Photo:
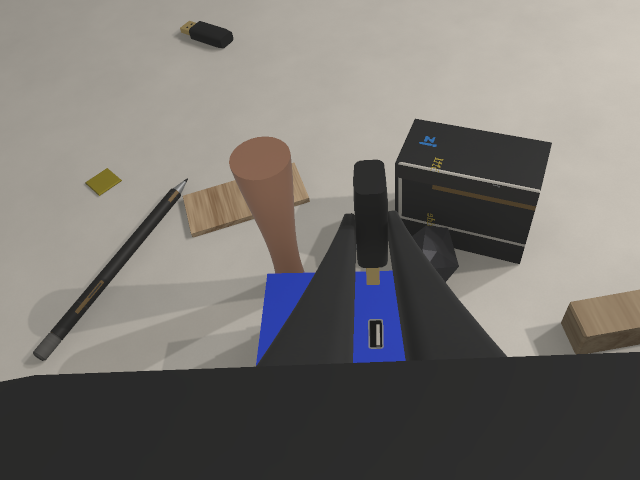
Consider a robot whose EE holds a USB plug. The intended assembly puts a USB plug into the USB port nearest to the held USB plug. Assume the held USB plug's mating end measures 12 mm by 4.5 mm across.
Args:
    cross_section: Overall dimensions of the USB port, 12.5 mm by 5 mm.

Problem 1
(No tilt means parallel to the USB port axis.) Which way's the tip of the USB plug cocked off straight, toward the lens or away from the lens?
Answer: Toward
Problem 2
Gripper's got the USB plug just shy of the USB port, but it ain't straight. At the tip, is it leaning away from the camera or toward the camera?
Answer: Toward
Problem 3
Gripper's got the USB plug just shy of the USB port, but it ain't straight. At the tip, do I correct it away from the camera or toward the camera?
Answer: Away
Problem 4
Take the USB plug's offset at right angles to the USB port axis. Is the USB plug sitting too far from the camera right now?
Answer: Yes
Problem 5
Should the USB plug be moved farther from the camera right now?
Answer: No
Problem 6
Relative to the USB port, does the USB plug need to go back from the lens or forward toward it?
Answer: Forward toward the lens, 1.2 mm.
